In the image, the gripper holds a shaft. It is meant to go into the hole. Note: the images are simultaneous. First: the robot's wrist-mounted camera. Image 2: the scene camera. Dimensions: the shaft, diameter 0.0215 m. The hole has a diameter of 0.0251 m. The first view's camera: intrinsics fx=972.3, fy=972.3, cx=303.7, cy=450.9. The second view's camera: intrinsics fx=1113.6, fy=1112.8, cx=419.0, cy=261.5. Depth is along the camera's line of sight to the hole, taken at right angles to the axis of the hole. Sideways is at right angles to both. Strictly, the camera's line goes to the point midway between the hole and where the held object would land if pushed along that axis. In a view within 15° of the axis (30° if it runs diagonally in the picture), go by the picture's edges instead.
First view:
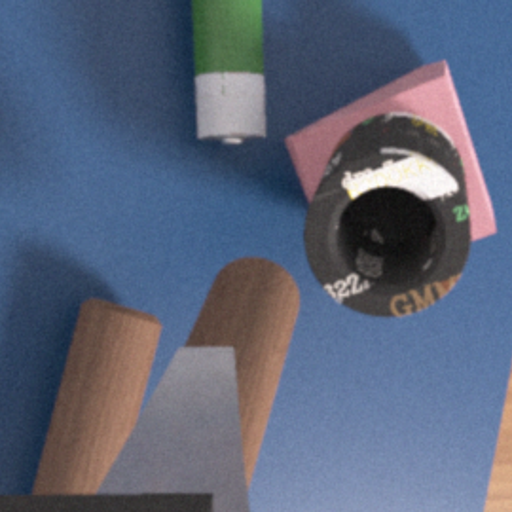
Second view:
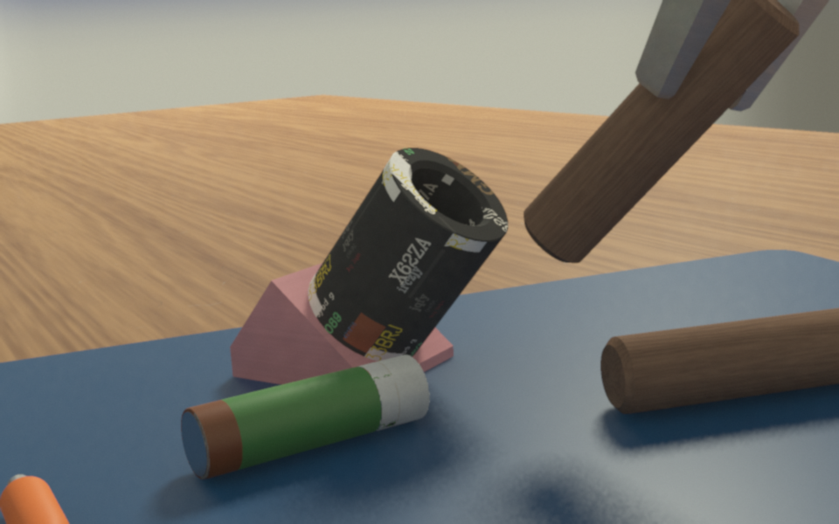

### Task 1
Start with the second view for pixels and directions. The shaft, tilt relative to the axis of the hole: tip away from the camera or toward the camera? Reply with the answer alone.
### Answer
Toward

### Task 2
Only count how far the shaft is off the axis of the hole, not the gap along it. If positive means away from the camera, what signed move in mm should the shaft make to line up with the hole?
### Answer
+10.1 mm

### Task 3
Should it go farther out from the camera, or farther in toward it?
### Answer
Farther out from the camera, 10.1 mm.
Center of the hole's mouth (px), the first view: (386, 238)

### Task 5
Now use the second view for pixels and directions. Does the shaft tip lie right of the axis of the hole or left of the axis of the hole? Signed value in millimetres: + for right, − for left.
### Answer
30.8

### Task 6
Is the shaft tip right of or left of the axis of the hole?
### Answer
Right
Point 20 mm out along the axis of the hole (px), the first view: (382, 264)
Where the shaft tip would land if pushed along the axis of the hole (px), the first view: (264, 279)
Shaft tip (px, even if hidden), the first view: (256, 294)
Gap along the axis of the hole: 11.3 mm
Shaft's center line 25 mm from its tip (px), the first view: (238, 345)

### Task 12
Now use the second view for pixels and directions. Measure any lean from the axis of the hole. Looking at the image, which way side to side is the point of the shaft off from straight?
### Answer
Left

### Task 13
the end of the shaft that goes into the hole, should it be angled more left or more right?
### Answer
right
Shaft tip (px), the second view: (548, 240)
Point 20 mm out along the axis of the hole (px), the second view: (486, 141)
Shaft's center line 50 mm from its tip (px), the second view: (671, 108)
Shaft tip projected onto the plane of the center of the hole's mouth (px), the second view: (526, 268)
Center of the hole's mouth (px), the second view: (450, 192)
